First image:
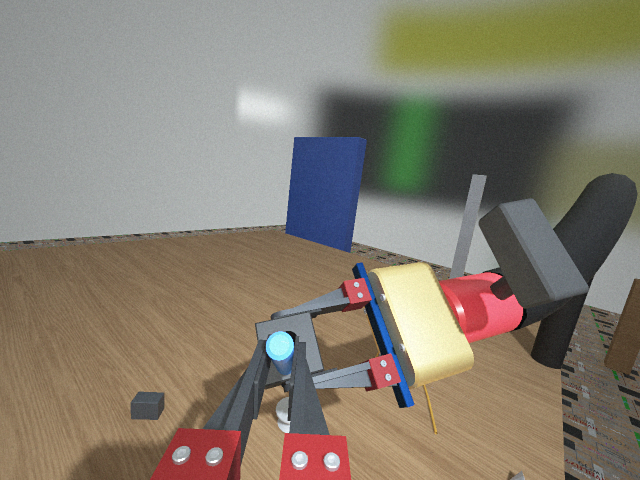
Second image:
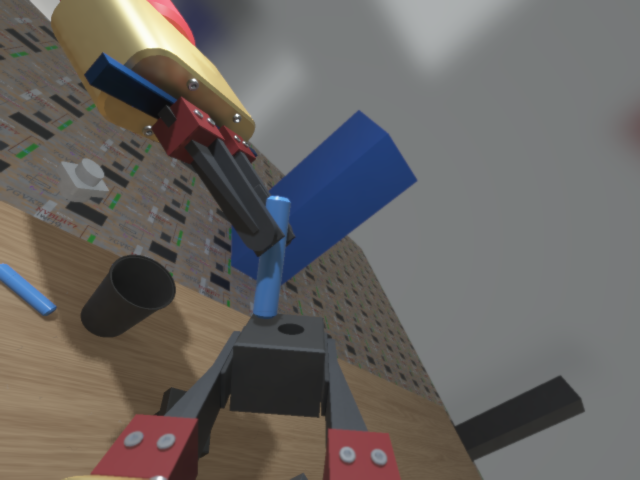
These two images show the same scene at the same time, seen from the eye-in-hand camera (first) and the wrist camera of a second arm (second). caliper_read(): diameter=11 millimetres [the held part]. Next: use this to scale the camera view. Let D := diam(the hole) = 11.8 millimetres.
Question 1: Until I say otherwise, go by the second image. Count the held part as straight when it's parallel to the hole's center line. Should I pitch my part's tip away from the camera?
Yes.
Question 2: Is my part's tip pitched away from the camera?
No.
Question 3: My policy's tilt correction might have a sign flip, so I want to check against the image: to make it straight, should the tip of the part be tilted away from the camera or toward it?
The tip should be tilted away from the camera.
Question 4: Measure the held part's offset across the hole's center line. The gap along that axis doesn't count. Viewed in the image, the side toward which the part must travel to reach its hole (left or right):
Right
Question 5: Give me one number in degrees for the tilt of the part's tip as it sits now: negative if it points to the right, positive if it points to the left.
+3°
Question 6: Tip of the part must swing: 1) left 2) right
2
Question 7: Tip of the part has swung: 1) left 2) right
1
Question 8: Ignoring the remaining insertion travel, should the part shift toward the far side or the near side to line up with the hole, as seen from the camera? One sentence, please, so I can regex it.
It should shift toward the near side.
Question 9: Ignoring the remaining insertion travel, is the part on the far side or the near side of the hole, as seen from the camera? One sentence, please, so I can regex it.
It is on the far side.
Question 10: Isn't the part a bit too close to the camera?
No
